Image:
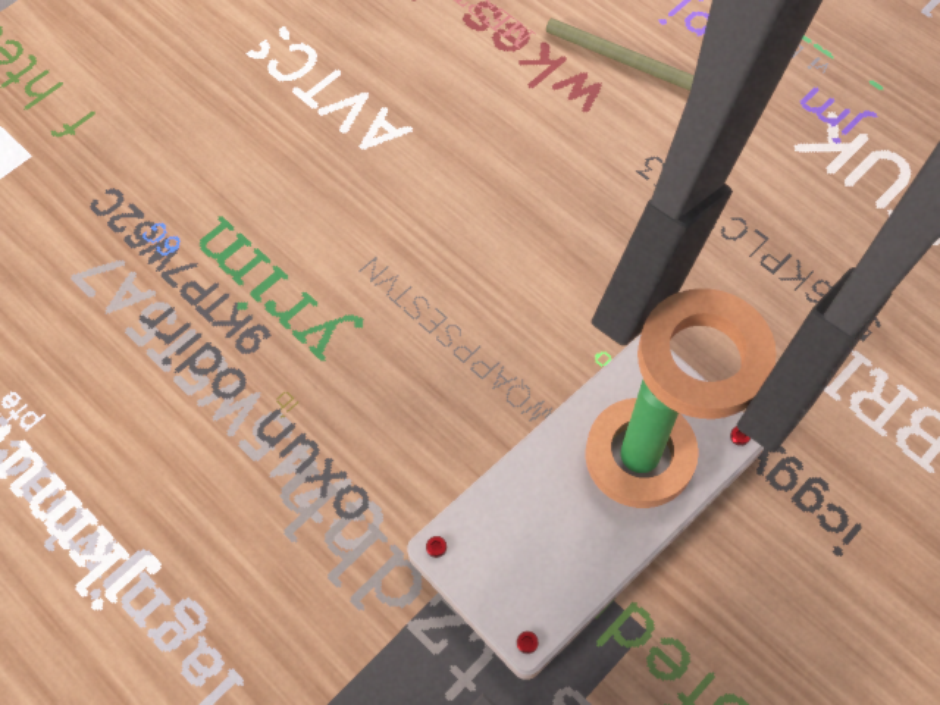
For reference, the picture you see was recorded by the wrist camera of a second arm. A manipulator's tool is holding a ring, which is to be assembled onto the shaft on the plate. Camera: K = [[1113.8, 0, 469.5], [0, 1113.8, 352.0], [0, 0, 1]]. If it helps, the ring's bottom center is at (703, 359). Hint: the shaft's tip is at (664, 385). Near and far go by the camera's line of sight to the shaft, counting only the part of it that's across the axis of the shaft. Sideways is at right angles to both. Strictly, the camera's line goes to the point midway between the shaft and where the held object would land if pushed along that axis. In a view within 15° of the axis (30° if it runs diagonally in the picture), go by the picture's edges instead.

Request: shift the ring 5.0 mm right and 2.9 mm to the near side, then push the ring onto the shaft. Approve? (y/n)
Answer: No. That move goes the wrong way. Move the ring 5.0 mm left and 2.9 mm to the near side. Then guide it straight on.
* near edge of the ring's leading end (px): (682, 414)
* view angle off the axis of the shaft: 26 degrees
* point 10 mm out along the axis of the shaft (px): (672, 363)
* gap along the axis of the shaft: 10.4 mm
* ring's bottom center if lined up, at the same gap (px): (673, 362)
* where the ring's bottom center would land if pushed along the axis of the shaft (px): (693, 382)
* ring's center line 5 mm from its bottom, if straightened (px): (708, 347)
